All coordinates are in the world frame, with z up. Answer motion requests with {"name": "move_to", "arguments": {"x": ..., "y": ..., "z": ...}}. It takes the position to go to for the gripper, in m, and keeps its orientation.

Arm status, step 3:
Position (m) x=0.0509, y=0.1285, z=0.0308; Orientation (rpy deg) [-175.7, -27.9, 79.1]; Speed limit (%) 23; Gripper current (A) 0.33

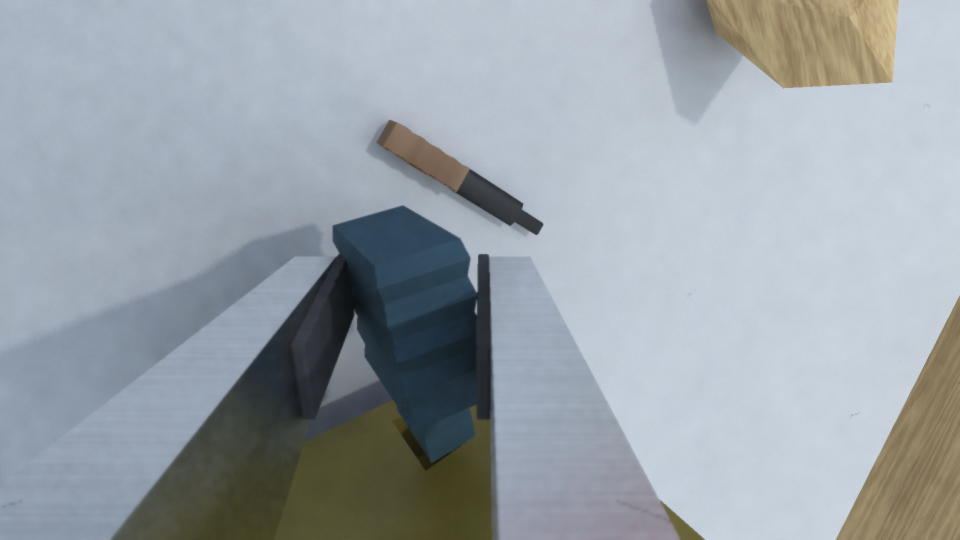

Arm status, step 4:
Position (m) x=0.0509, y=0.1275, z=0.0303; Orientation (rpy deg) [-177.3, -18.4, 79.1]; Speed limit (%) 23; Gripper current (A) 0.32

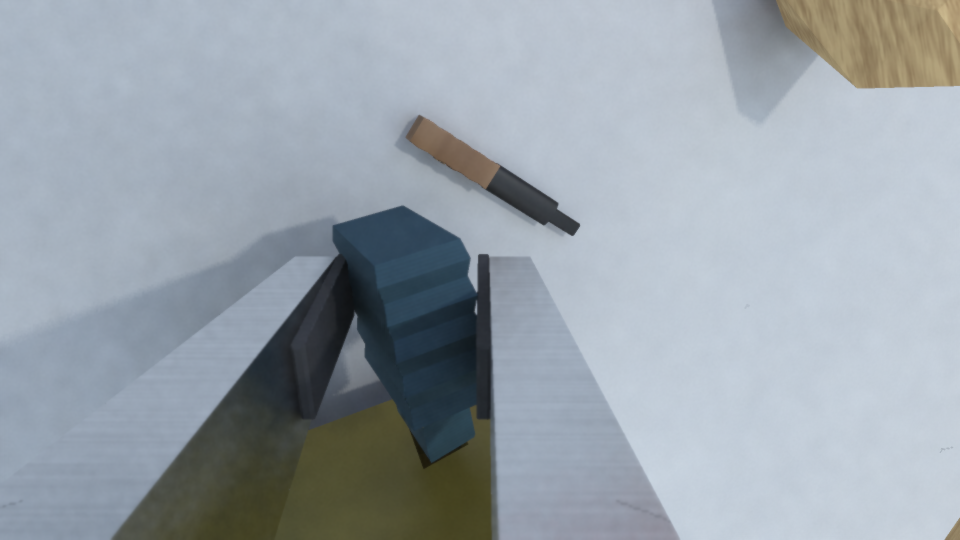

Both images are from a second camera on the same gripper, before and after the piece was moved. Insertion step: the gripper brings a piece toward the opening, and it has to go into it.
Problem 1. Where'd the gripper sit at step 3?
x=0.0509, y=0.1285, z=0.0308

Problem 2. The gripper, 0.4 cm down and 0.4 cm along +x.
{"name": "move_to", "arguments": {"x": 0.0549, "y": 0.1275, "z": 0.0263}}
